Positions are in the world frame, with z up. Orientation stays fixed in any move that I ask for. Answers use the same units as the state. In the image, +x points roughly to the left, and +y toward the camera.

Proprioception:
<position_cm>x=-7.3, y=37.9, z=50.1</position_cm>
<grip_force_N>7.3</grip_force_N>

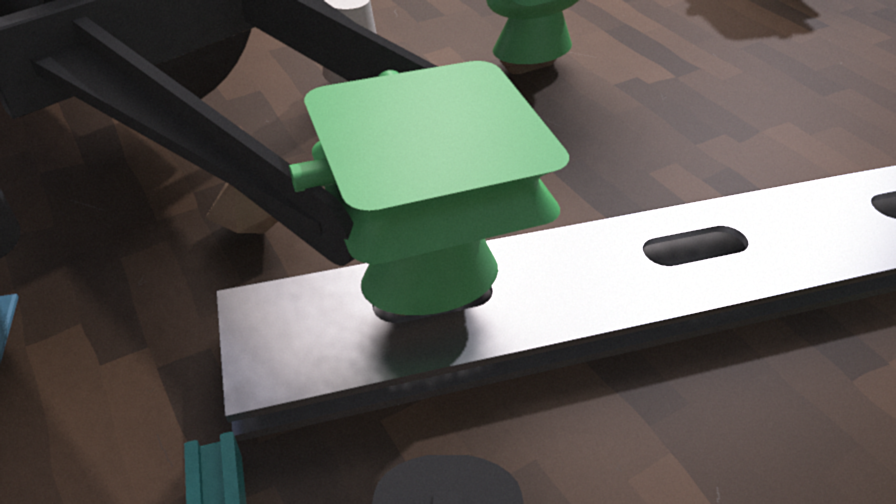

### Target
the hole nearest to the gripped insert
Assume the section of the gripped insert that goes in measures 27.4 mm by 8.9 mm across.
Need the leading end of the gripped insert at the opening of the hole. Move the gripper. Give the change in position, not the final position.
x=-0.1, y=-0.2, z=-0.2

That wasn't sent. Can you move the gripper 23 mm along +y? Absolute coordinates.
x=-7.3, y=40.2, z=50.1
